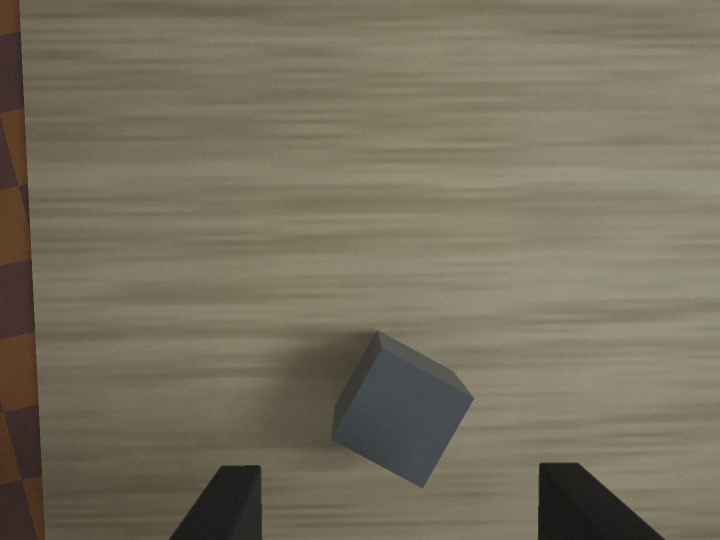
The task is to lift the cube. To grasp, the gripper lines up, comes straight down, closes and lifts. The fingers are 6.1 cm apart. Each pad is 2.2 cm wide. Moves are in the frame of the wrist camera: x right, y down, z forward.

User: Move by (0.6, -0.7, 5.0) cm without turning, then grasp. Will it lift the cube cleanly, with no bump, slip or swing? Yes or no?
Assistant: Yes

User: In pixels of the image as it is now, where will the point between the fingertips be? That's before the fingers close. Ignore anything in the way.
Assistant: (406, 416)

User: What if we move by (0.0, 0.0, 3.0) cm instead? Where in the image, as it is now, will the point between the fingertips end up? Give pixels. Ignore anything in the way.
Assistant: (391, 461)

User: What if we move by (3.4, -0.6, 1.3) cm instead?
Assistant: (532, 465)

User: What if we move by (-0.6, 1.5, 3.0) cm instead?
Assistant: (371, 515)
